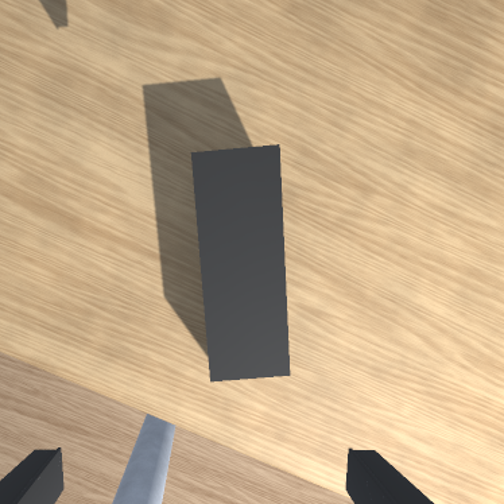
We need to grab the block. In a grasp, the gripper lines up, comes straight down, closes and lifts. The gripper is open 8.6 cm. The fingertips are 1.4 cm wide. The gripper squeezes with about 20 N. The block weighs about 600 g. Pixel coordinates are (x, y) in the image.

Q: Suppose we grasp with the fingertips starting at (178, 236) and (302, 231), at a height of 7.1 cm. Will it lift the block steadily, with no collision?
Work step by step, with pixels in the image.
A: Way in: clear.
Between the pads: nothing. They close 0.3 cm short of it.
Answer: No
